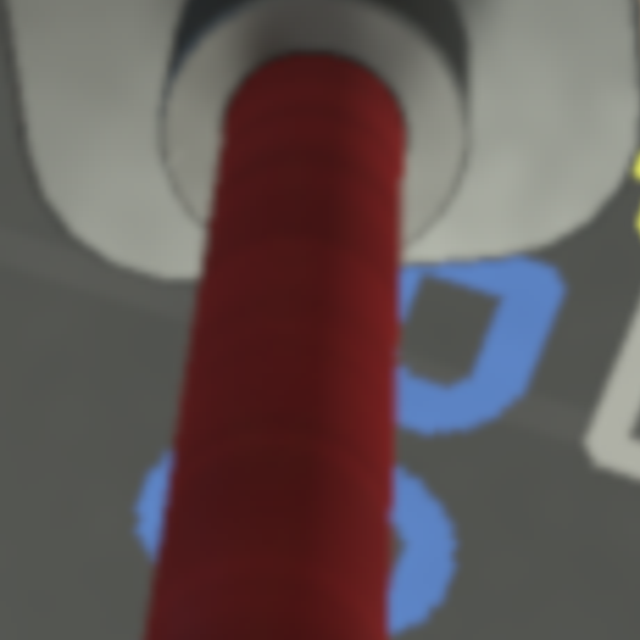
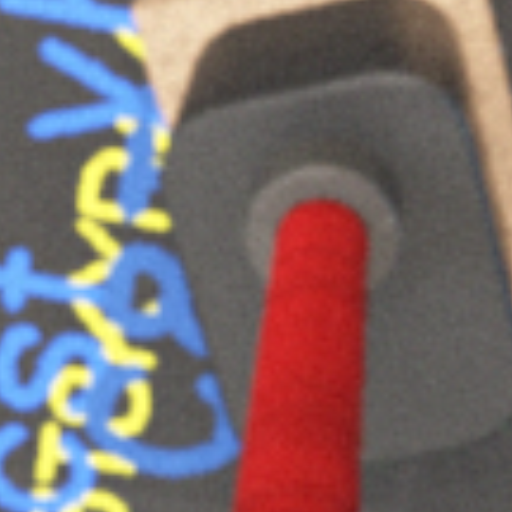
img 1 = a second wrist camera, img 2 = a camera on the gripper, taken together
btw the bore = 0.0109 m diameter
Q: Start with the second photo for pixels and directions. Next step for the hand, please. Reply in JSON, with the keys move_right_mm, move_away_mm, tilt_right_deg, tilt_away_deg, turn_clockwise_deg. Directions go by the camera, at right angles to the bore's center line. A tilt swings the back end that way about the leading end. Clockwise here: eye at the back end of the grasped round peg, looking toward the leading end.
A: {"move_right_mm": 0.0, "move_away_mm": 0.0, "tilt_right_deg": 0, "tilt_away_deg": 0, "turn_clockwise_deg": 0}
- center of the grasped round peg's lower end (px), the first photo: (313, 139)
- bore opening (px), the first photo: (313, 136)
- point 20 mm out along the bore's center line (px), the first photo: (296, 319)
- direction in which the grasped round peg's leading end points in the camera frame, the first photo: [0.03, -0.27, 0.96]
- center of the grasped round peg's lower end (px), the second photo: (322, 243)
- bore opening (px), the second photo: (322, 241)
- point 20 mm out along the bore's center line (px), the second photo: (313, 333)
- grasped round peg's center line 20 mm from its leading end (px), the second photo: (313, 335)
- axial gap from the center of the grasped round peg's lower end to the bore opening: 0.4 mm
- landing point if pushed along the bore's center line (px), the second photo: (322, 241)
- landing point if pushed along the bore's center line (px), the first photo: (313, 136)
